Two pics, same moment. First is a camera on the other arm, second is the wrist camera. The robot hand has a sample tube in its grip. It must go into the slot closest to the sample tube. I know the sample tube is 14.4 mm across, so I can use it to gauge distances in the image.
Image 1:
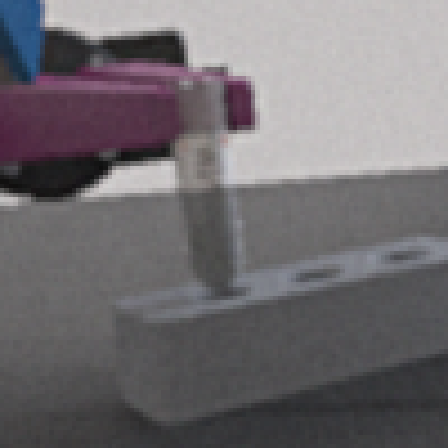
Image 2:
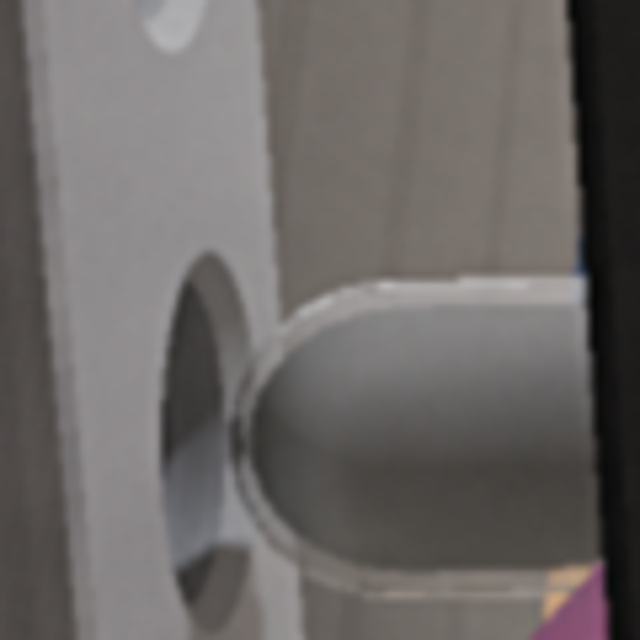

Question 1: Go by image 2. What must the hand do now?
It's lined up and straight, so slide it straight in.
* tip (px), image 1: (218, 290)
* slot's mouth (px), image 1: (218, 294)
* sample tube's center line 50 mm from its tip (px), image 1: (195, 95)
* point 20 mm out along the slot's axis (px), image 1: (209, 217)
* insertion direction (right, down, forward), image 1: [0.11, 0.99, 0.07]
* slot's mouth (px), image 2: (212, 443)
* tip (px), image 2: (236, 442)
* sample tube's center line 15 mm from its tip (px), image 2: (565, 435)
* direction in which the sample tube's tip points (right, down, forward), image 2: [-1.00, 0.02, -0.03]
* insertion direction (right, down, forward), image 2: [-1.00, 0.01, -0.03]
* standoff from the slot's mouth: 1 mm
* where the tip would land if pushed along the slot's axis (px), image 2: (212, 442)
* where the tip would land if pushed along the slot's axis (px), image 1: (218, 294)
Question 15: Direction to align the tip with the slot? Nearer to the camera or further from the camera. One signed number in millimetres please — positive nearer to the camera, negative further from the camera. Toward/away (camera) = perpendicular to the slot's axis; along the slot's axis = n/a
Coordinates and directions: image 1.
0
